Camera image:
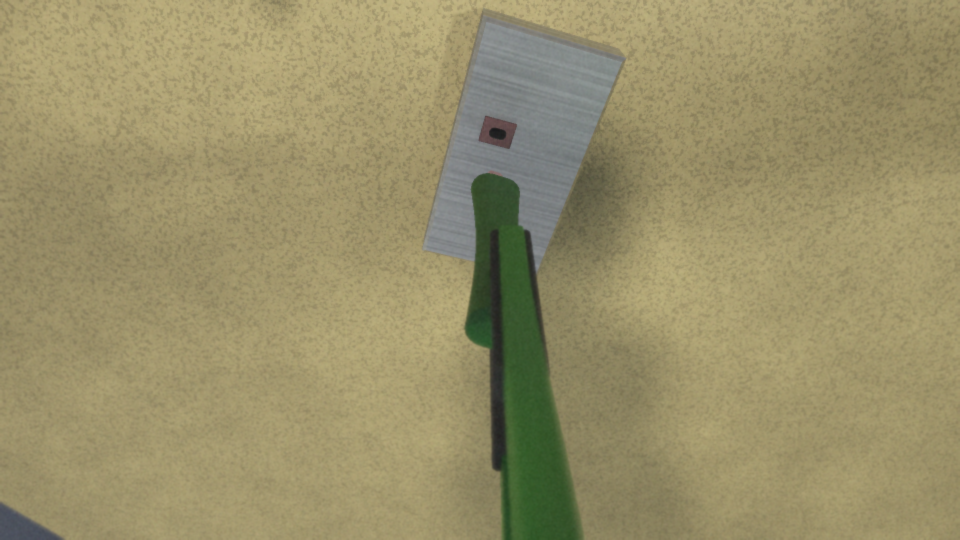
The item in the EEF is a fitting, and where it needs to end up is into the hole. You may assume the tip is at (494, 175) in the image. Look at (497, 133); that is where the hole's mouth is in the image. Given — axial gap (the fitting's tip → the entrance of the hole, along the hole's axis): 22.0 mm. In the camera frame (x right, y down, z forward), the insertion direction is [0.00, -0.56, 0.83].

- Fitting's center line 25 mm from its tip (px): (496, 219)
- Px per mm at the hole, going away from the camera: 3.3
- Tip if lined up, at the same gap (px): (499, 165)
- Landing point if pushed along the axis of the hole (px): (493, 143)

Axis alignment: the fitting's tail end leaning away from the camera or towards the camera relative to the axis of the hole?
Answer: Towards

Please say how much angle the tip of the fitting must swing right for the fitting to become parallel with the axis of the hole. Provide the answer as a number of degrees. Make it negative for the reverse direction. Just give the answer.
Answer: 0

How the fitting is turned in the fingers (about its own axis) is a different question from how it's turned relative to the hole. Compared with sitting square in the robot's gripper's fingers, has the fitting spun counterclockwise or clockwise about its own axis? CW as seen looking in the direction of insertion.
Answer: Clockwise

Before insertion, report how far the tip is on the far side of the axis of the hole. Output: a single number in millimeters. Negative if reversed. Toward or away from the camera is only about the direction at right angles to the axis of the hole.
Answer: 2.9

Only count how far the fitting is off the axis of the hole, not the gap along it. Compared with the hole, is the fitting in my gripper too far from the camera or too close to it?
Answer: It's too far from the camera.
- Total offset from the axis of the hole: 3.2 mm
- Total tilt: 2°
